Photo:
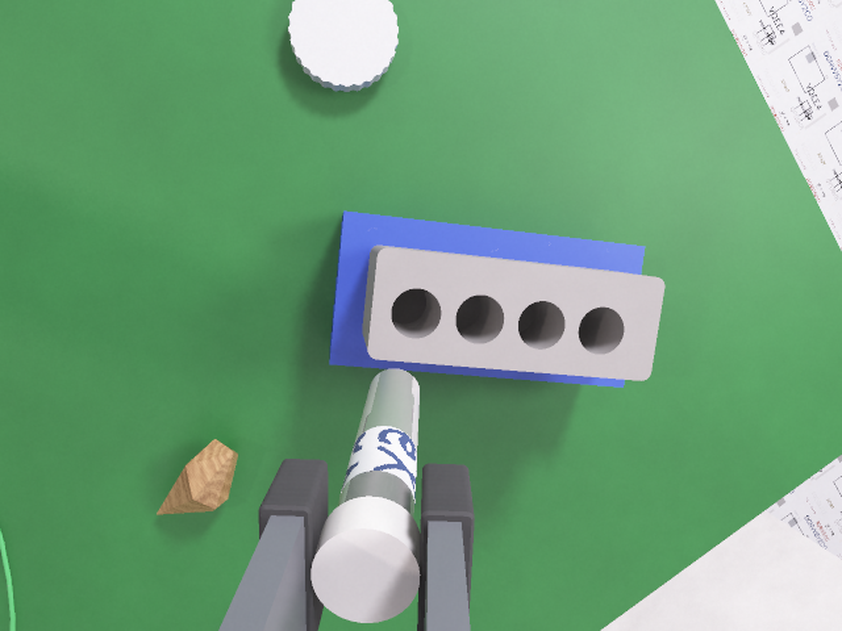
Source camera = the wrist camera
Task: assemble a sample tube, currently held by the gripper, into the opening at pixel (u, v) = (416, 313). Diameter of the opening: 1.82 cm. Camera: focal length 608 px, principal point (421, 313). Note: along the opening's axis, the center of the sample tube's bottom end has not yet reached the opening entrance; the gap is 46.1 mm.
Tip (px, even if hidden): (394, 391)
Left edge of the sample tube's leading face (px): (372, 390)
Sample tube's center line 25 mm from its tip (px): (388, 428)
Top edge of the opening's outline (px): (416, 288)
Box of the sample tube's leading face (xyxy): [372, 369, 417, 412]
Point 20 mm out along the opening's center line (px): (424, 321)
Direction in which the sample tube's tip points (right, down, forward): [0.02, -0.24, 0.97]
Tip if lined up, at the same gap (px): (438, 335)
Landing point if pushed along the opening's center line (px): (382, 358)
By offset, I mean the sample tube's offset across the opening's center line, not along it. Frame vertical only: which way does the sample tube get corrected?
Toward the top
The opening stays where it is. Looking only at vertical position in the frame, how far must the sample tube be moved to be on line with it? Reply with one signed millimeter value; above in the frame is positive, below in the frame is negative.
+15.9 mm
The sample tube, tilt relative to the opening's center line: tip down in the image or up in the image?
Up
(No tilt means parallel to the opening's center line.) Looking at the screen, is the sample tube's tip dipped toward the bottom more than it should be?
No
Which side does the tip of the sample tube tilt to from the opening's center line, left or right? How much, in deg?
9 deg right
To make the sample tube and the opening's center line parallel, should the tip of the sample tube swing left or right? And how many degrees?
9 deg left
